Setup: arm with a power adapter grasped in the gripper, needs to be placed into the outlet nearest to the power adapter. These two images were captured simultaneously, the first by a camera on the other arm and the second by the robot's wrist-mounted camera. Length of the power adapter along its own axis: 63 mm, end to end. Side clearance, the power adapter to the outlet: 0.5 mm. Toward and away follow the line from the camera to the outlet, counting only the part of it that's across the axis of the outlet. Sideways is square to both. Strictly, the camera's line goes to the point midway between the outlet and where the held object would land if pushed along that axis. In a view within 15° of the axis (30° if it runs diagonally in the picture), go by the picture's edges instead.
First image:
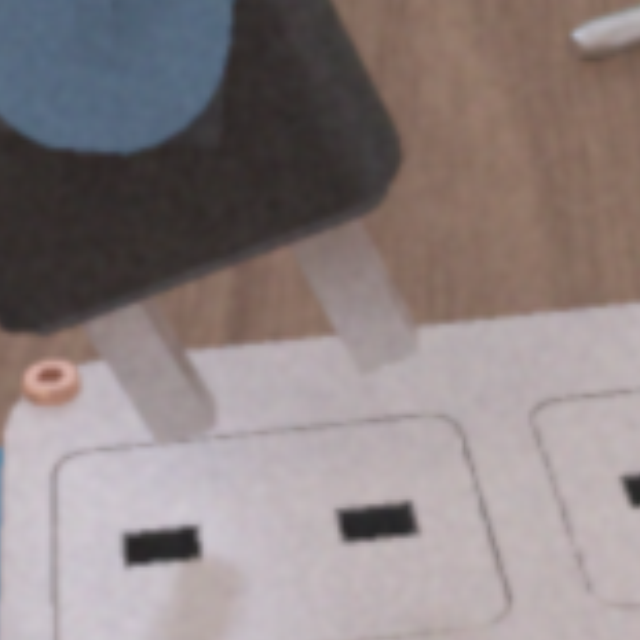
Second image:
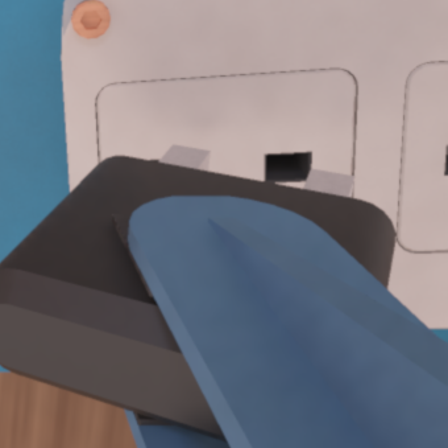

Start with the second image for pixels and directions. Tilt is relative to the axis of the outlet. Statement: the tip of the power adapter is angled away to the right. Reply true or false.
true

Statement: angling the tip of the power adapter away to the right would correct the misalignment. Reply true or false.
false
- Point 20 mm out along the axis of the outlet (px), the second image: [244, 215]
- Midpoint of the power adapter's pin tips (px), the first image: [289, 392]
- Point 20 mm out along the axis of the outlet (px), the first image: [255, 373]
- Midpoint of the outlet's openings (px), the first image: [269, 534]
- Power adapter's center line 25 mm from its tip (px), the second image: [224, 231]
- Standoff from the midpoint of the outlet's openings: 13.6 mm
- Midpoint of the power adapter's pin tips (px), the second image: [258, 169]
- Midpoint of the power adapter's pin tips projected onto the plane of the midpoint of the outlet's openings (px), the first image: [298, 498]
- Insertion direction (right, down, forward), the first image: [0.03, 0.85, 0.52]
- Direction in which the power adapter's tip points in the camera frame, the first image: [0.39, 0.76, 0.52]
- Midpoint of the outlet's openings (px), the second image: [223, 170]
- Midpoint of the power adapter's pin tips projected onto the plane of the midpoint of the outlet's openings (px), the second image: [243, 142]

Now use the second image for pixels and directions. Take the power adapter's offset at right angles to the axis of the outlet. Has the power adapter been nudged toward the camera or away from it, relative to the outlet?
Toward it
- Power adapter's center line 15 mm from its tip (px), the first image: [223, 279]

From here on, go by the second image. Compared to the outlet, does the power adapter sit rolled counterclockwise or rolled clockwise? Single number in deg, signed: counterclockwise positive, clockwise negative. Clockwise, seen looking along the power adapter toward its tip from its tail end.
-6
